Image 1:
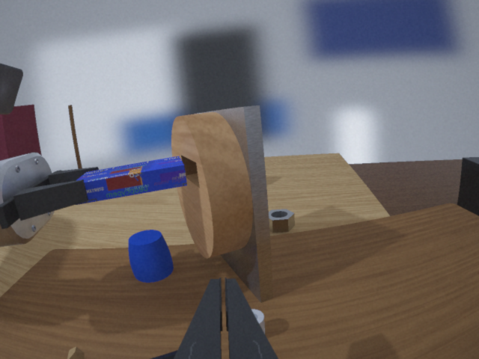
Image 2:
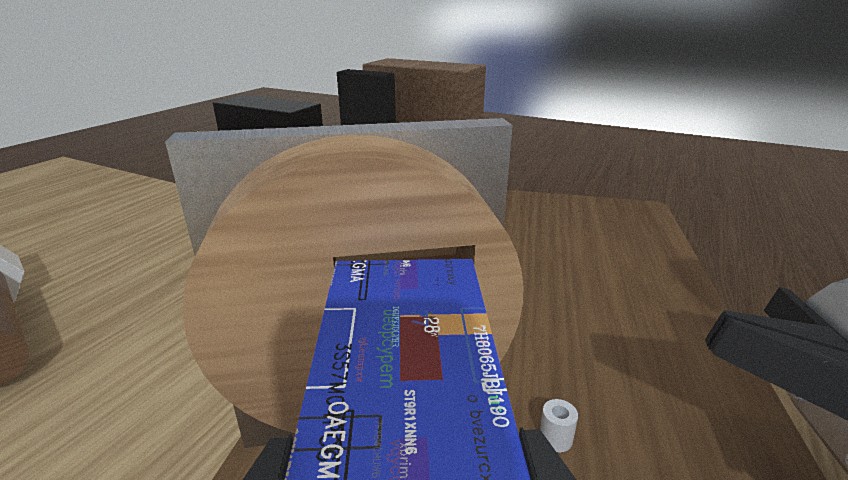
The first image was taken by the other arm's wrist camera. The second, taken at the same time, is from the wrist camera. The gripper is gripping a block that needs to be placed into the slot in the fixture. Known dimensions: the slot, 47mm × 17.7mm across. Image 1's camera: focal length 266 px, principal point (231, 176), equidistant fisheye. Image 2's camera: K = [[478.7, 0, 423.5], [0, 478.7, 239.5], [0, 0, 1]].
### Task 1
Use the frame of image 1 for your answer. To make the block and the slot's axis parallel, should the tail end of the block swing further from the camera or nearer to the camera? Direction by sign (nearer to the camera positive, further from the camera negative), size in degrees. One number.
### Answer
7
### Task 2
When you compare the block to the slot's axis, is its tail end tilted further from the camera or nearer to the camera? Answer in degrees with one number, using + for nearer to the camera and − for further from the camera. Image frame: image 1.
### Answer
-7
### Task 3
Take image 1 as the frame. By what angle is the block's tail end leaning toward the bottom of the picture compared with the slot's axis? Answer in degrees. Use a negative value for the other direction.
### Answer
-1
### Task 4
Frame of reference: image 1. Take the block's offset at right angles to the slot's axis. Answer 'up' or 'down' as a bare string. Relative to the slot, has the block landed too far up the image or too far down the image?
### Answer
up
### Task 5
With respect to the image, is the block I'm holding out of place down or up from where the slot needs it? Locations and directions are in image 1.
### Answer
up
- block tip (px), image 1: (182, 169)
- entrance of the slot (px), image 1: (189, 170)
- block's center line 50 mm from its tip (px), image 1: (116, 180)
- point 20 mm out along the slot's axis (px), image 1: (163, 175)
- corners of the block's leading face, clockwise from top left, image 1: (179, 155), (184, 164), (187, 185), (181, 172)
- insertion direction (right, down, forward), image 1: [0.91, -0.19, 0.36]
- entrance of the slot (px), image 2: (406, 273)
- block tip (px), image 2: (404, 278)
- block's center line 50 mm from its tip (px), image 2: (406, 393)
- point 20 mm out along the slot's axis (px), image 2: (415, 308)
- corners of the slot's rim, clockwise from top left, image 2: (332, 257), (475, 244), (472, 289), (337, 302)
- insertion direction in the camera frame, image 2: [-0.18, -0.46, 0.87]
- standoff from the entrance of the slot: 4.6 mm
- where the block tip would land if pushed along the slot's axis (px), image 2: (402, 271)
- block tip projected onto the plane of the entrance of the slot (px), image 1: (188, 168)
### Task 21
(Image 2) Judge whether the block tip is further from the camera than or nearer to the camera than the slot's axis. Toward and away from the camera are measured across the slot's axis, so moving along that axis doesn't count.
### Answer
nearer
